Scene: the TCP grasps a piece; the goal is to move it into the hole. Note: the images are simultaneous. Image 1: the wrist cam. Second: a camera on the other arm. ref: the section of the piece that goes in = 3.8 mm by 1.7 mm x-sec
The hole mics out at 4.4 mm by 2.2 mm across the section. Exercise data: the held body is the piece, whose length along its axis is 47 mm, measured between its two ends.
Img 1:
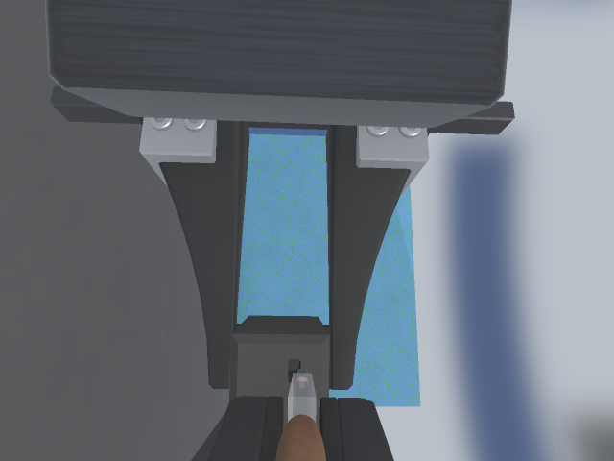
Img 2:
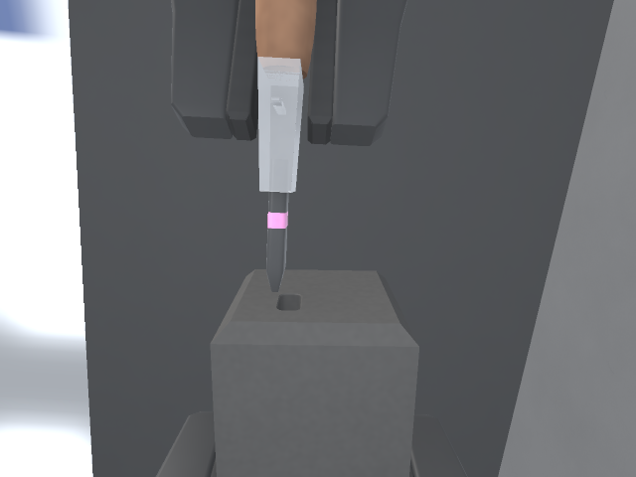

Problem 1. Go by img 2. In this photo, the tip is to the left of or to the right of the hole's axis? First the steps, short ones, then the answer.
Tip at (275, 290), hole at (289, 301)
Gap along the axis ≈ 1.1 mm
Pushed straight in, it lands at (275, 300)
Its miss has a component of 14.3 px to the left
Scale that way ≈ 9.85 px/mm
Offset = 14.3 / 9.85 = 1.5 mm
Answer: Left
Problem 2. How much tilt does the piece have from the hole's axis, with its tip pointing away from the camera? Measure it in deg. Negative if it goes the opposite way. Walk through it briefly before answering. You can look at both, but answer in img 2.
If it were straight, the piece would be seen about 70° from end-on
It's seen about 75° from end-on
Its tail end leans 75 - 70 = 5° further from the camera, so its tip points nearer to the camera
Answer: -5
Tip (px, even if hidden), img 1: (302, 374)
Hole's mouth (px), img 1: (294, 371)
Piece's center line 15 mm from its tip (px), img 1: (301, 413)
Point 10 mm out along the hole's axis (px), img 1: (294, 387)
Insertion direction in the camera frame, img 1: [-0.04, 0.10, 0.99]
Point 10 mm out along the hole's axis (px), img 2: (289, 203)
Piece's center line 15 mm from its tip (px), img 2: (281, 139)
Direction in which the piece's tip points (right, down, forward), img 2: [-0.05, 0.99, 0.13]
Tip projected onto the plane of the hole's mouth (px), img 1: (302, 373)
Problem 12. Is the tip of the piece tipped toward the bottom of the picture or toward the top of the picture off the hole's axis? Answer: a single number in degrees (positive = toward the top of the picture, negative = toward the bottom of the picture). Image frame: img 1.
+6
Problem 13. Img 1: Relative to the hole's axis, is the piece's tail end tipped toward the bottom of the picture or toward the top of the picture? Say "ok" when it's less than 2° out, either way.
Down
